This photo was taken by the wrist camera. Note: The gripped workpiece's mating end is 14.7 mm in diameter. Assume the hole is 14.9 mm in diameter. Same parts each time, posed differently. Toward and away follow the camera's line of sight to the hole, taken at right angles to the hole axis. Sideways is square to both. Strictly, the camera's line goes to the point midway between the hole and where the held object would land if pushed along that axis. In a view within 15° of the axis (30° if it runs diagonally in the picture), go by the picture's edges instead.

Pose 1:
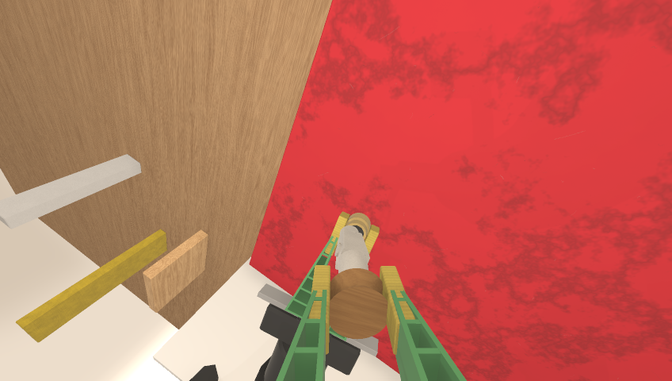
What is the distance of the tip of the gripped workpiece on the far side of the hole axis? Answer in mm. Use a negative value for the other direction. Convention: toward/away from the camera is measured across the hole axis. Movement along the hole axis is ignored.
-12.0
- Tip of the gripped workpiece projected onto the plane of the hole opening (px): [355, 219]
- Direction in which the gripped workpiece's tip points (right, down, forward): [0.00, -0.30, 0.95]

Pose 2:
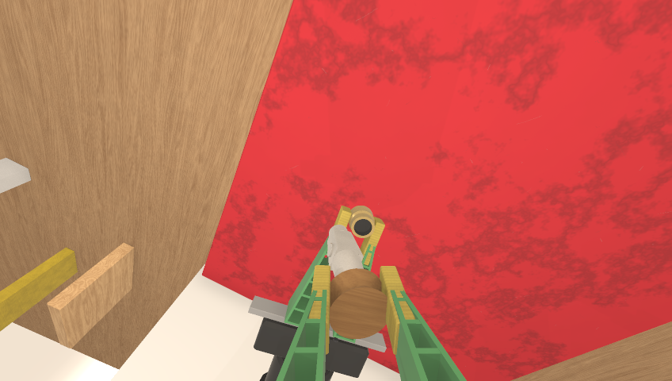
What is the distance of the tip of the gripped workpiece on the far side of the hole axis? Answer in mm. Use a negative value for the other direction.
-5.1
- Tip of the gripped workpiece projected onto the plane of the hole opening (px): [337, 224]
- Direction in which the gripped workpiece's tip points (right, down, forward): [-0.12, -0.31, 0.94]

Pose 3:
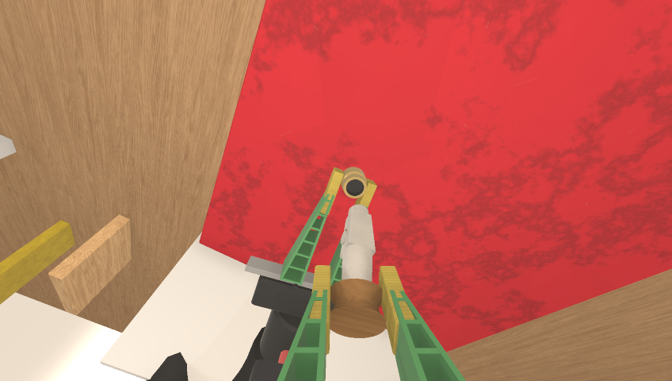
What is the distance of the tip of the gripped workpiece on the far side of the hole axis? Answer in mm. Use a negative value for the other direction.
6.6
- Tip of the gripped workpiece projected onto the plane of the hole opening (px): [354, 195]
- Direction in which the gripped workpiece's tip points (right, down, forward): [0.09, -0.59, 0.81]
